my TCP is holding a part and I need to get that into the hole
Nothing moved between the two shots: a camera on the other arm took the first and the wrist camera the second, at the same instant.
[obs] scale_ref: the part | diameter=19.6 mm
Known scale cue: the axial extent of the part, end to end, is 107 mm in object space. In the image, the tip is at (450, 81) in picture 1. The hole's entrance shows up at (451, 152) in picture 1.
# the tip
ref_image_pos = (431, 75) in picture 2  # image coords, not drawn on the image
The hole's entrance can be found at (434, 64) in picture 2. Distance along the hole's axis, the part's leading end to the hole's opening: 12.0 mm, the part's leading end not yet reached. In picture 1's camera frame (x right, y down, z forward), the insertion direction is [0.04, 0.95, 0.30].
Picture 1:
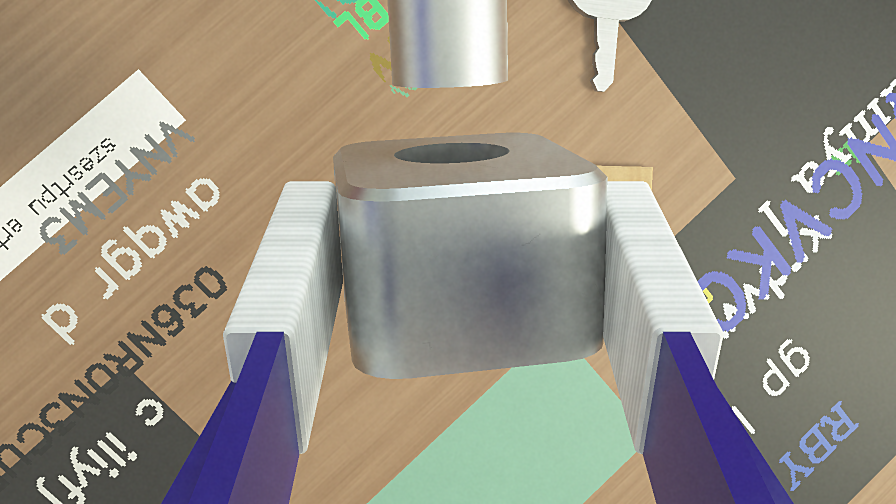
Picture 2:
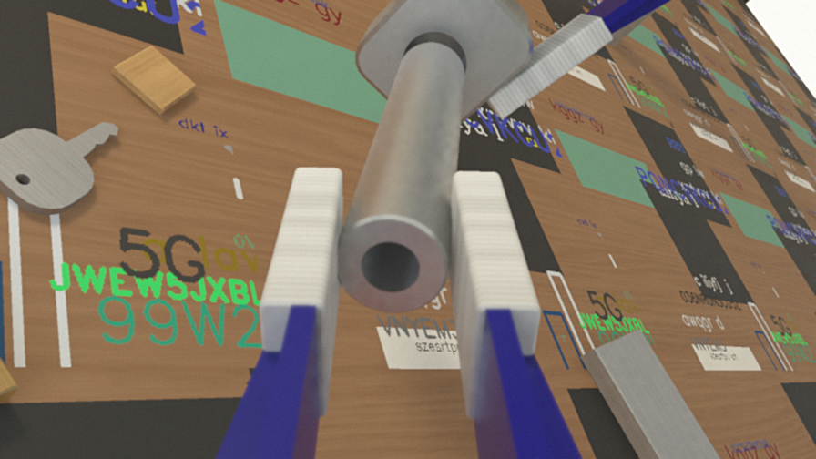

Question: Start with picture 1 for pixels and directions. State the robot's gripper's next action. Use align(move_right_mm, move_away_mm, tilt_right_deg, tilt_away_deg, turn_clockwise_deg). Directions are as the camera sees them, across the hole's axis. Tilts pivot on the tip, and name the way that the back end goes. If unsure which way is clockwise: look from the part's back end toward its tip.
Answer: align(-0.2, -0.1, 0, 0, 0)
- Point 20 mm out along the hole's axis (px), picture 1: (447, 32)
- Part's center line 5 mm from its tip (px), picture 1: (448, 51)
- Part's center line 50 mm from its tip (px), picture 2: (417, 139)
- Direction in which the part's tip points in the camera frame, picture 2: [0.09, -0.49, 0.87]
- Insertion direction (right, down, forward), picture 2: [0.09, -0.49, 0.87]
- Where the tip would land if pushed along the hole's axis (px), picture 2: (433, 63)
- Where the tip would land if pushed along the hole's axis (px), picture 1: (452, 152)
